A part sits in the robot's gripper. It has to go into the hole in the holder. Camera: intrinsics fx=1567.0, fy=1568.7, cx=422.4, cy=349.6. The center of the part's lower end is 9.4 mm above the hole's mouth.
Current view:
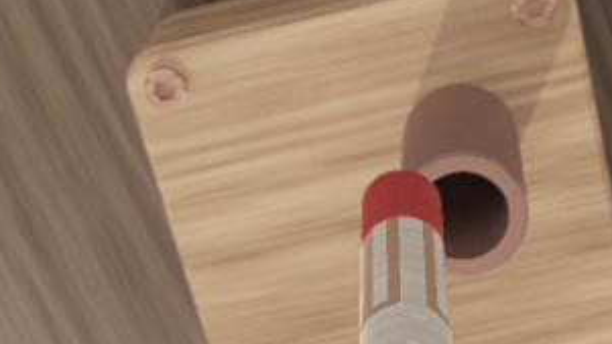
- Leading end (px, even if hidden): x=401, y=201
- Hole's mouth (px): x=462, y=216
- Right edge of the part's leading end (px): x=431, y=201
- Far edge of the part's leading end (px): x=400, y=228
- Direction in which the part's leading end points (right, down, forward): [-0.03, -0.53, 0.85]
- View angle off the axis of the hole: 20 degrees
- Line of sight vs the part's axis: 27 degrees
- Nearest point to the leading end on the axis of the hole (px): x=463, y=244
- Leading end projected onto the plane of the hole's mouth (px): x=403, y=174
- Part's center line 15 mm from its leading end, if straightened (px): x=397, y=249
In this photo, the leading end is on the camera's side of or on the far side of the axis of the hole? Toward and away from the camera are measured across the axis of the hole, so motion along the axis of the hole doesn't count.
Camera's side
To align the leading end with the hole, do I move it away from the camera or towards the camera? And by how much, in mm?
5 mm away
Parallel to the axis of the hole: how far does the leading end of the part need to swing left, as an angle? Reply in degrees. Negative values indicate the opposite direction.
-2
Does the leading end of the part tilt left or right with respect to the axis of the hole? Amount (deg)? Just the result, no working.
2 degrees left
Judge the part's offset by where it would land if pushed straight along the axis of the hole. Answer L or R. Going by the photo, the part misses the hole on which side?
L
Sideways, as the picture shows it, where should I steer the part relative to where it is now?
Further right
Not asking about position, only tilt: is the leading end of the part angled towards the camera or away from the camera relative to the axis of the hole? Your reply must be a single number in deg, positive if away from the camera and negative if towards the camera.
-7
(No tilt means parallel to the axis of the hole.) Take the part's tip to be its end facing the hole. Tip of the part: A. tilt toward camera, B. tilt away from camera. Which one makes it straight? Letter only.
B
